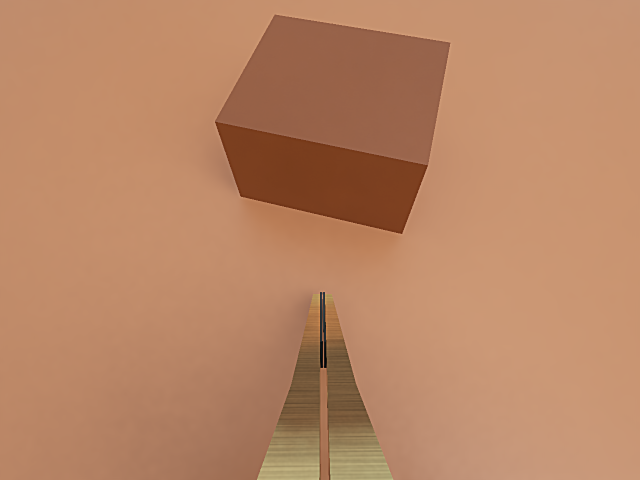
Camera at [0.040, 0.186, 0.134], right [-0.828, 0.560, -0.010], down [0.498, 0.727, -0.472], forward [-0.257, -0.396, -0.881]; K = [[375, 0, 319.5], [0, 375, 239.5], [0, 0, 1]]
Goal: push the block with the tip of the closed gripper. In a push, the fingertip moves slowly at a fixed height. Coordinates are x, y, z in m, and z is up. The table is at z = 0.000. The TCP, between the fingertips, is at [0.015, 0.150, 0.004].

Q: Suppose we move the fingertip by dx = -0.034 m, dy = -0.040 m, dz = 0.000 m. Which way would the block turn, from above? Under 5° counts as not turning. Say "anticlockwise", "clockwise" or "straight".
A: straight
